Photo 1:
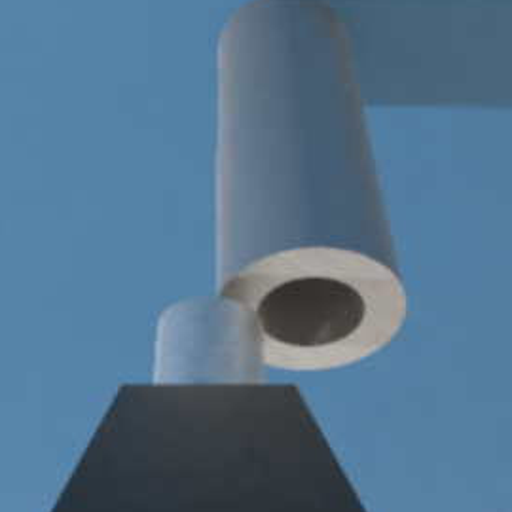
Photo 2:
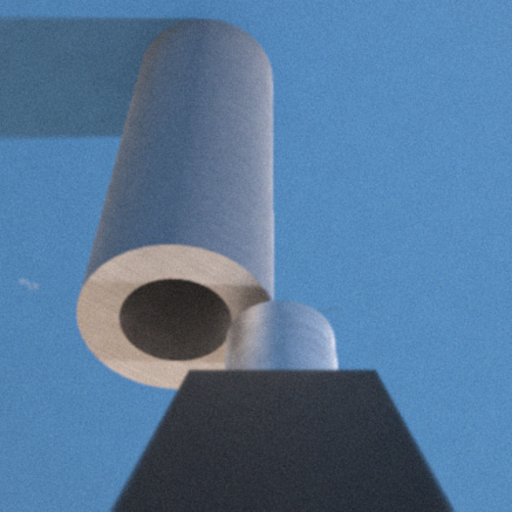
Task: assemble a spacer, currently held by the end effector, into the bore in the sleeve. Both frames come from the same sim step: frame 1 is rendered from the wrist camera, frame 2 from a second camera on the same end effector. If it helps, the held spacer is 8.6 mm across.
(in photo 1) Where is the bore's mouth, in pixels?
(310, 313)

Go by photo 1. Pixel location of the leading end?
(210, 328)

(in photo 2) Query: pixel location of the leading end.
(280, 343)

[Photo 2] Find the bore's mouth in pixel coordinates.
(175, 321)

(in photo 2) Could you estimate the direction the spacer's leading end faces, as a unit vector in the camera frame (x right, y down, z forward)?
[-0.02, -0.49, 0.87]

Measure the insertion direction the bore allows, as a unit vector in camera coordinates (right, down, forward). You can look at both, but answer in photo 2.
[-0.01, -0.55, 0.83]

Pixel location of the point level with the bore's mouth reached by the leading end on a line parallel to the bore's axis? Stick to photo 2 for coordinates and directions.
(279, 325)

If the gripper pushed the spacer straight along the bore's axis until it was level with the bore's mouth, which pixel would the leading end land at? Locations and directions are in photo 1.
(210, 308)

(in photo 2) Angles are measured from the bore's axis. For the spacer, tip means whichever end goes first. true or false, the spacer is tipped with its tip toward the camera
false

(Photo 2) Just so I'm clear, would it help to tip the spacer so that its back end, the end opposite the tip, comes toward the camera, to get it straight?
No

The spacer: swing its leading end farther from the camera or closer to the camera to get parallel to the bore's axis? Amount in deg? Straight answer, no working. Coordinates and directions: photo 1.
farther, 4 degrees

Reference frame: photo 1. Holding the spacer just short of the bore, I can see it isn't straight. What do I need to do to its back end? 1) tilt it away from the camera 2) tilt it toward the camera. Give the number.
2

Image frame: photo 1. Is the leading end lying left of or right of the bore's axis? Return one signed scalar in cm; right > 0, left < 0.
-0.8

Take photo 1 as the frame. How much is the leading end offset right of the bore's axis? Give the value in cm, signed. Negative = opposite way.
-0.8
